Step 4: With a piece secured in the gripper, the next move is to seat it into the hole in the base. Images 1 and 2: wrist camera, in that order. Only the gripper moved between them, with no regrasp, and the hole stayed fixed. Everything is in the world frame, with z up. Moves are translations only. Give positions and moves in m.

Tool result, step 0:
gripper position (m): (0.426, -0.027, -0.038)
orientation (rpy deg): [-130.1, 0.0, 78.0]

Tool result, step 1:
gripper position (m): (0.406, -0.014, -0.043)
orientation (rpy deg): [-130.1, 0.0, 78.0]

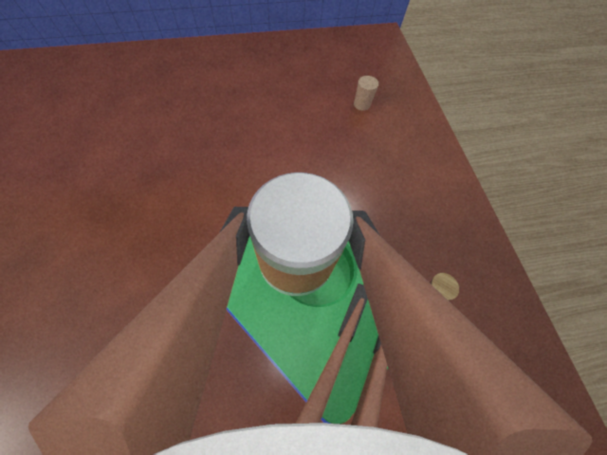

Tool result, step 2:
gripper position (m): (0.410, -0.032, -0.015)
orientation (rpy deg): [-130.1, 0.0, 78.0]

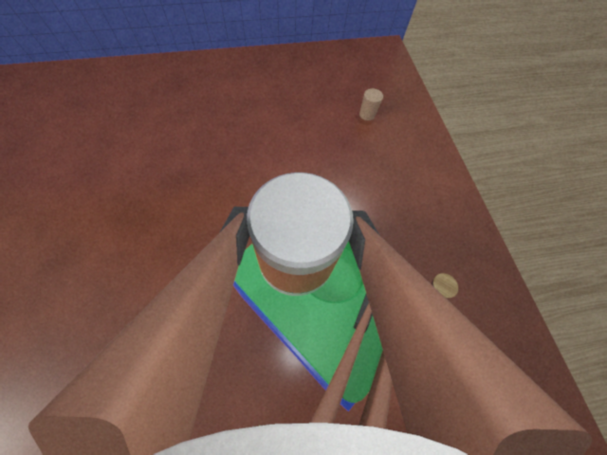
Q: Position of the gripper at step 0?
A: (0.426, -0.027, -0.038)
